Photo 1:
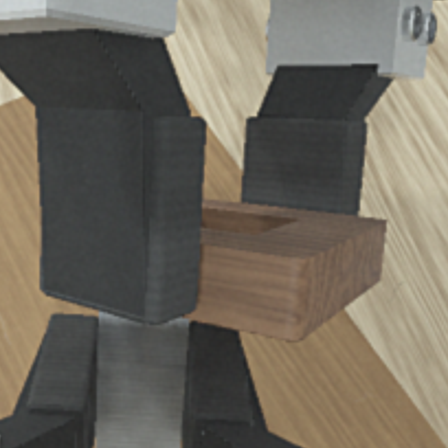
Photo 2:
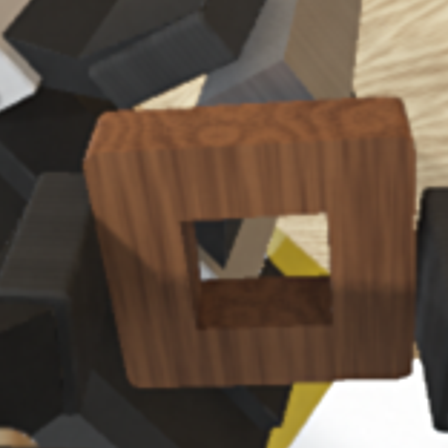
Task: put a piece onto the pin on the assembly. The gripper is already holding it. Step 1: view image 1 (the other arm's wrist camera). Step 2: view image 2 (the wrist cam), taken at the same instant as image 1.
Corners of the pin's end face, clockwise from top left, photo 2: x=194, y=106, x=283, y=59, x=347, y=139, x=259, y=180
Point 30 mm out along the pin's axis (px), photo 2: x=229, y=301
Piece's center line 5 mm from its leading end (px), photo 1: x=220, y=249
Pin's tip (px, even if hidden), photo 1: x=145, y=283
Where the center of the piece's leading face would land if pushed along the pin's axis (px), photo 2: x=265, y=202
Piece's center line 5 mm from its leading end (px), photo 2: x=259, y=250
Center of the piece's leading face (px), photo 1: x=218, y=282

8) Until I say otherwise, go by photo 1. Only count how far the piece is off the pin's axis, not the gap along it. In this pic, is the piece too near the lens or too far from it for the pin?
Too near

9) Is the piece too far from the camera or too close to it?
Too close to the camera, by 8.1 mm.
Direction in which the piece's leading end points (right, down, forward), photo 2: [0.06, -0.48, 0.88]
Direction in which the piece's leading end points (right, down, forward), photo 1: [-0.03, 0.98, 0.18]

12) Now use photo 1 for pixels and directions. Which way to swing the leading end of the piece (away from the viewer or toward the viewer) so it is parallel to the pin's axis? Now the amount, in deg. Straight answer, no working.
Away, 9 deg

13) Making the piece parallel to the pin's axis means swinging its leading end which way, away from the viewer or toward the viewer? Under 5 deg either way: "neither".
Away

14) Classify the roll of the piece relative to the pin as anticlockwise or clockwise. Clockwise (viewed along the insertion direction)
Clockwise

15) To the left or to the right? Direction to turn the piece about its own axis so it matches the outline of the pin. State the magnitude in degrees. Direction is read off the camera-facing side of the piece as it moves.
Right, 31 deg
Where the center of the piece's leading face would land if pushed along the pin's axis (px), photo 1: x=215, y=310

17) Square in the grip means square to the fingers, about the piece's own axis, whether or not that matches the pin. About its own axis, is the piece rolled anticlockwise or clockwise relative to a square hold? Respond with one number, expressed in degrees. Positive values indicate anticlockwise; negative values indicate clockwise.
6
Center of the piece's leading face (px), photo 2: x=260, y=226
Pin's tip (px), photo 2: x=270, y=122
